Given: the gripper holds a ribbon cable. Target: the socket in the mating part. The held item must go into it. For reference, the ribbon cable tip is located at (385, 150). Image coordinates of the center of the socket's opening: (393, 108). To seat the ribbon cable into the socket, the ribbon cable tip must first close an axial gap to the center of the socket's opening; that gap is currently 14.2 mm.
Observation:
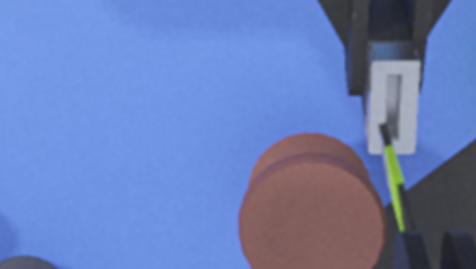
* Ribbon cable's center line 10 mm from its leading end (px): (403, 211)
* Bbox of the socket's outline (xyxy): [385, 76, 402, 139]
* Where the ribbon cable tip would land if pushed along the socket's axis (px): (374, 90)
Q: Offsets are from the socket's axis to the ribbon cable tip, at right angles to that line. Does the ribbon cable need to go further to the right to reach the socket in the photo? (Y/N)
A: Y
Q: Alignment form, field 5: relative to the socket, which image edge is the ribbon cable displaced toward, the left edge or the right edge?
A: Left edge
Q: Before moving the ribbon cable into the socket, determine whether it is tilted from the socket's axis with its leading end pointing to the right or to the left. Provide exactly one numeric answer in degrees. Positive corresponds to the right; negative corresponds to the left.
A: -5
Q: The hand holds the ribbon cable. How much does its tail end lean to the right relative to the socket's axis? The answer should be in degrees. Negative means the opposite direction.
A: 5
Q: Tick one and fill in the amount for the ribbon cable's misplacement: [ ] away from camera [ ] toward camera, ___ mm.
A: Toward camera, 3.8 mm
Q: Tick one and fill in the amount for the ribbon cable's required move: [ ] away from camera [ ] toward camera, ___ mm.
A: Away from camera, 3.8 mm
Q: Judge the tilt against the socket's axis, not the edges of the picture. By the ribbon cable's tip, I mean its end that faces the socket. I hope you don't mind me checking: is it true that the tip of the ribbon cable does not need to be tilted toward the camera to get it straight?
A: Yes
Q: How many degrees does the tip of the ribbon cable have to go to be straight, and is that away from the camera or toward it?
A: 11°, away from the camera
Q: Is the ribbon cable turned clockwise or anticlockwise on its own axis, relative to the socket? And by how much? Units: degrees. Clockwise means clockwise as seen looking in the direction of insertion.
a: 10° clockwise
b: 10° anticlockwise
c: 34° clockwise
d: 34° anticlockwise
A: b
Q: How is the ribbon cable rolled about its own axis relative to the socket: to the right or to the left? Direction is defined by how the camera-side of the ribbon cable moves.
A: Left
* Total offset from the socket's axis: 4.4 mm
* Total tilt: 12°
